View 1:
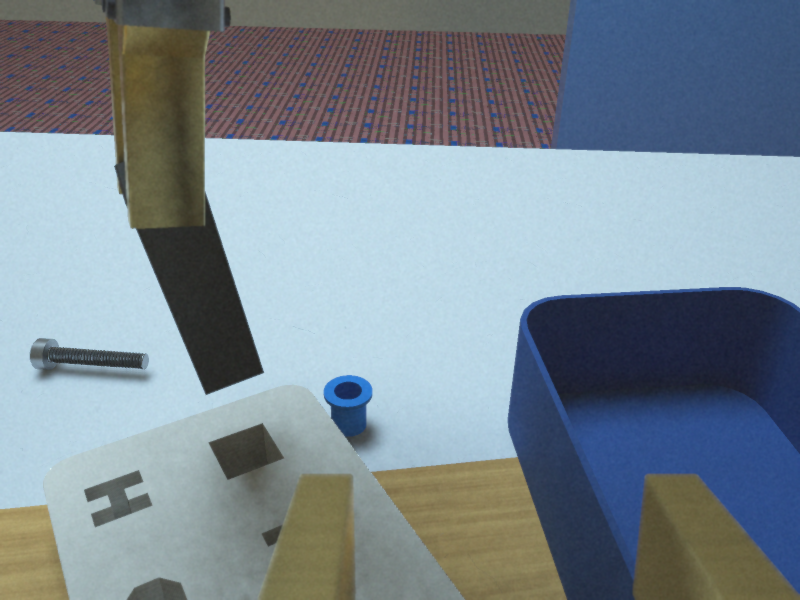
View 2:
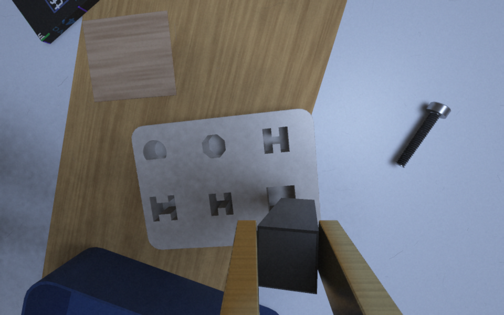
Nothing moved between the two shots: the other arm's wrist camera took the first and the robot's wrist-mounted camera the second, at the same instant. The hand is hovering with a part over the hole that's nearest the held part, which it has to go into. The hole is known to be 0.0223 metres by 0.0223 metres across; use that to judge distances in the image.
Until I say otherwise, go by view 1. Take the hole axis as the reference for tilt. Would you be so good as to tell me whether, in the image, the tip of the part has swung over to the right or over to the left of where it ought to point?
It has swung 8° over to the right.

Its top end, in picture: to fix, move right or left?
right

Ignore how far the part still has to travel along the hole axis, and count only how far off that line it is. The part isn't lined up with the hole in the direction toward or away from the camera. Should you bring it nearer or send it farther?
Nearer

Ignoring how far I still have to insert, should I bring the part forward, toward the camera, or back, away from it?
I should bring it forward.

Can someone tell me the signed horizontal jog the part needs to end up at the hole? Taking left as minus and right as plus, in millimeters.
+2.0 mm

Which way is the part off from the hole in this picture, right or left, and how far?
Left, 2.0 mm

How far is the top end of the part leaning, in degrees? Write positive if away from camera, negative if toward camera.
-8°

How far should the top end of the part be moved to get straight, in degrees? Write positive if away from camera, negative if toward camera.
+8°

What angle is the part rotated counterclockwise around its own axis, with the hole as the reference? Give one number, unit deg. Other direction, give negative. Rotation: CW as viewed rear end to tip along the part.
-7

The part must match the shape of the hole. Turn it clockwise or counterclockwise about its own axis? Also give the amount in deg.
counterclockwise, 7°
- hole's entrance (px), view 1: (245, 450)
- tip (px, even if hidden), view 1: (228, 365)
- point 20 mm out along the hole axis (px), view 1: (240, 410)
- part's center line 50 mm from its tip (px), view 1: (189, 261)
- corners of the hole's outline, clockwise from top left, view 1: (208, 442), (262, 423), (284, 458), (227, 480)
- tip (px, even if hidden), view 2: (297, 214)
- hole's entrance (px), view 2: (281, 199)
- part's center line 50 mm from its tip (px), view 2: (292, 234)
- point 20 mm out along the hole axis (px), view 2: (281, 208)
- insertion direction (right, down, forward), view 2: [0.10, -0.14, 0.98]
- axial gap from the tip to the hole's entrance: 33.9 mm
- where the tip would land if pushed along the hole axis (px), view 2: (294, 199)
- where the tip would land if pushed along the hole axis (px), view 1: (238, 434)
